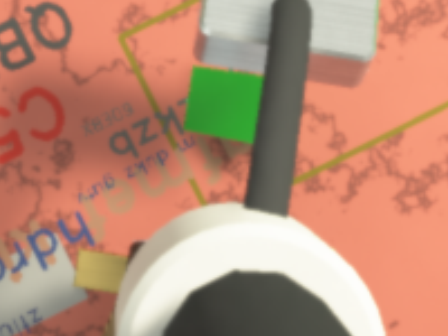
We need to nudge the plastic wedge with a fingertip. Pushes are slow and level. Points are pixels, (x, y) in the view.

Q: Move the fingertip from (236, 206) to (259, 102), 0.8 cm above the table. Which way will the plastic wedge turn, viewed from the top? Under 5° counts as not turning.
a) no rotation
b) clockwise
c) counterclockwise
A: c
